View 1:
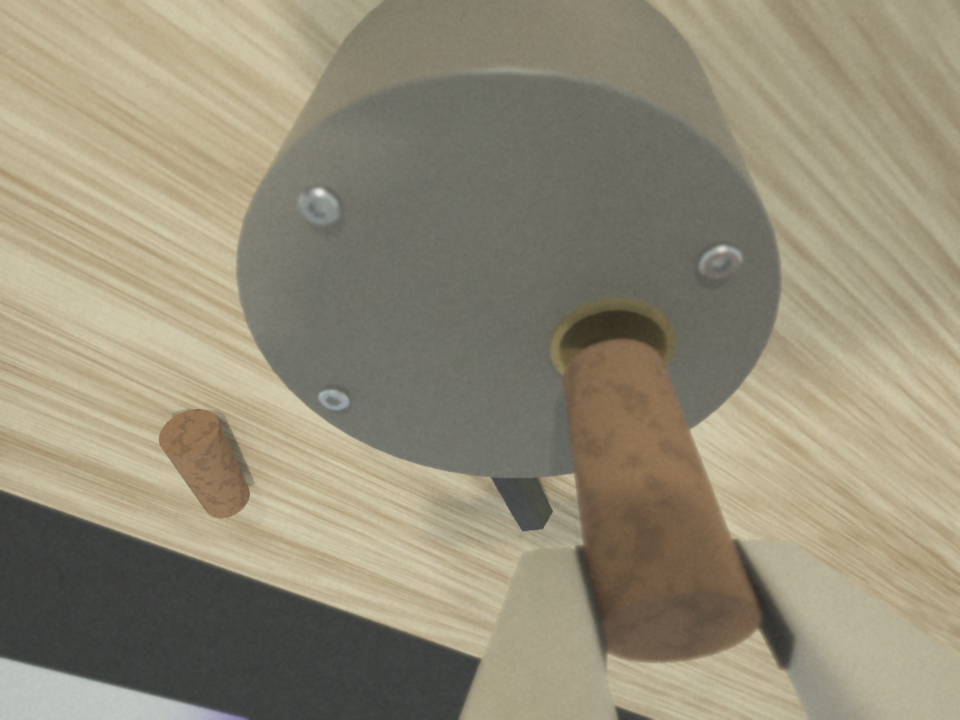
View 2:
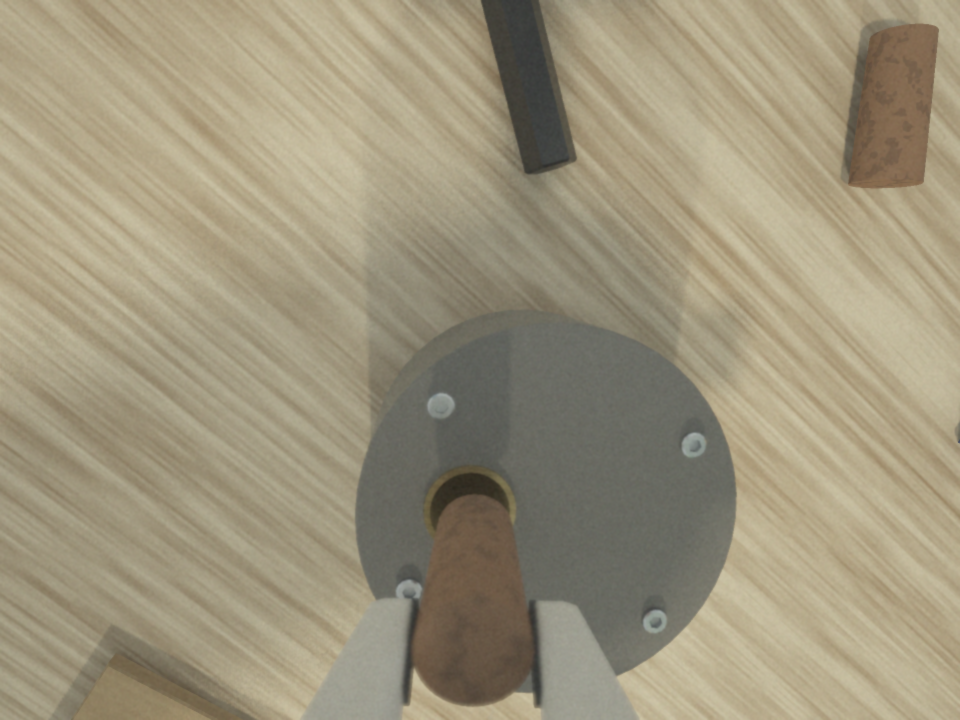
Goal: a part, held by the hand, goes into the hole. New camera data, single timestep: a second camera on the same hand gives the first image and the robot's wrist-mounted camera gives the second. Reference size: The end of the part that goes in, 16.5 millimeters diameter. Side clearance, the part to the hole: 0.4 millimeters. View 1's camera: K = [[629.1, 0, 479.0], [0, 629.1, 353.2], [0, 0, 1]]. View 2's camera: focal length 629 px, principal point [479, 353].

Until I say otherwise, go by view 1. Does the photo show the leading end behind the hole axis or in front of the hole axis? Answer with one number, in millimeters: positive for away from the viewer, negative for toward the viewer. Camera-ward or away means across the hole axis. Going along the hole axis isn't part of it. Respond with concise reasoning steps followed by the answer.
View 1: leading end at [613, 377], hole at [612, 349]
View 2: leading end at [475, 530], hole at [470, 511]
Let g be the gap along the axis, d the offset away from view 1's camera, and s the offset to the right in view 1
s ≈ -0.3 mm
In view 1 it looks 4.2 mm out along the axis: 0.72 g + 0.69 d = 4.2
In view 2 it looks 3.8 mm out along the axis: 0.38 g - 0.93 d - 0.01 s = 3.8
Solving: g = 7.0 mm, d = -1.2 mm
So: -1.2

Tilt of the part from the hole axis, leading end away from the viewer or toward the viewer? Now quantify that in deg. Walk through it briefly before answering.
Leading end at [613, 377]
30 mm back along its center line: [658, 558]
If it were straight, that would be at [633, 564]
The difference has a component of 4.1 px toward the viewer
At about 3.88 px/mm, that's 4.1 / 3.88 = 1.1 mm
Its rear end leans asin(1.1 / 30) = 2° that way, so its leading end points away from the viewer
So: 2° away
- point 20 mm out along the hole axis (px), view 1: [623, 452]
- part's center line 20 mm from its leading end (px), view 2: [474, 583]
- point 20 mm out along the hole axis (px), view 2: [478, 552]
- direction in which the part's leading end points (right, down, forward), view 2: [0.00, -0.18, 0.98]
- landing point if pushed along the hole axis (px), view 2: [472, 516]
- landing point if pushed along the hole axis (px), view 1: [609, 344]

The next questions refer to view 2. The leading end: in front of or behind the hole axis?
behind

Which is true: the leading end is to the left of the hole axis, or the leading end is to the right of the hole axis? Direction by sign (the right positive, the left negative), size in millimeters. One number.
0.3
